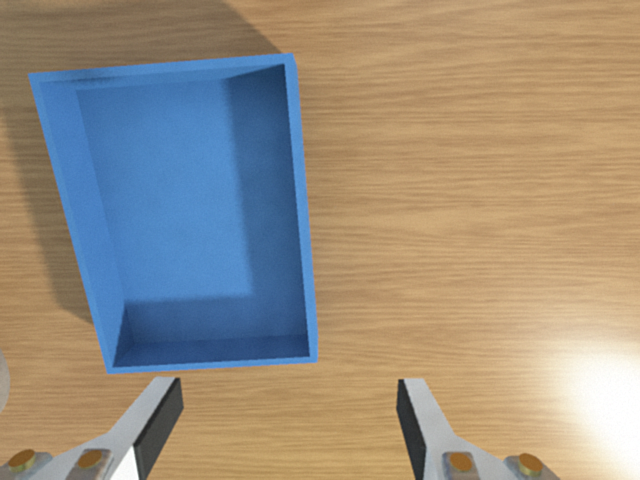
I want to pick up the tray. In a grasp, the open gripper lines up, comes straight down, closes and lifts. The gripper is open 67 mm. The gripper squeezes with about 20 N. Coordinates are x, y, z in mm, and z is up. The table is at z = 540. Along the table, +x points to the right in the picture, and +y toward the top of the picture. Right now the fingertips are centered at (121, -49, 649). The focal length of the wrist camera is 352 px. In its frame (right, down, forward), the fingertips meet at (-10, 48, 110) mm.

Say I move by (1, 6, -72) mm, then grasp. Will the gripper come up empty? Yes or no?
Yes

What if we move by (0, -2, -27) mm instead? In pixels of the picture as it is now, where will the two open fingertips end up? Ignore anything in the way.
(210, 348) and (382, 349)

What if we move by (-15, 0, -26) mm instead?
(170, 346) and (344, 347)

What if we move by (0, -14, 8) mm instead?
(179, 448) and (400, 449)

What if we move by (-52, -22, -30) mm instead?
(91, 387) and (252, 388)
